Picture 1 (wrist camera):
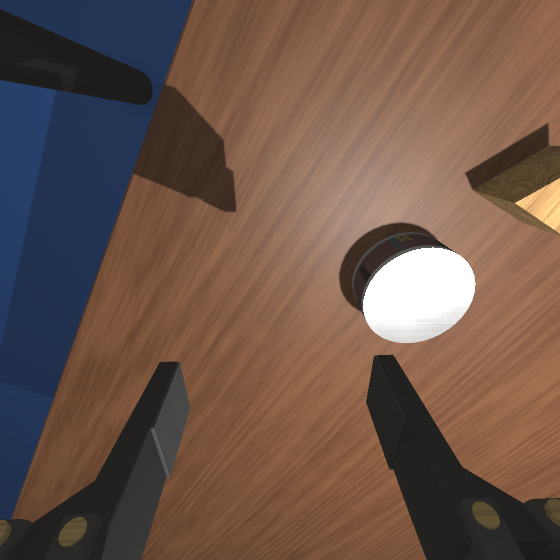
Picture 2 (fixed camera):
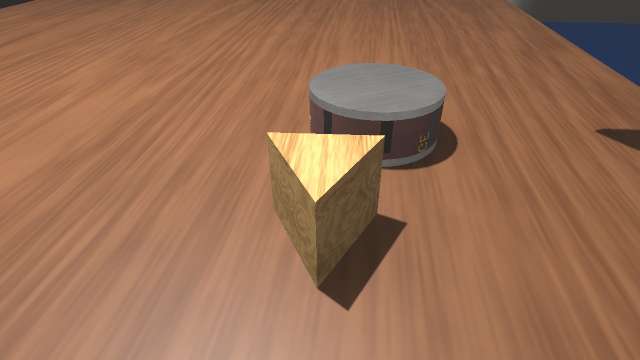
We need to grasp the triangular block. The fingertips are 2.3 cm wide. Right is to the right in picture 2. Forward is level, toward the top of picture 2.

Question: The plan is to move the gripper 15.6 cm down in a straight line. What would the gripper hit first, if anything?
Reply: The table
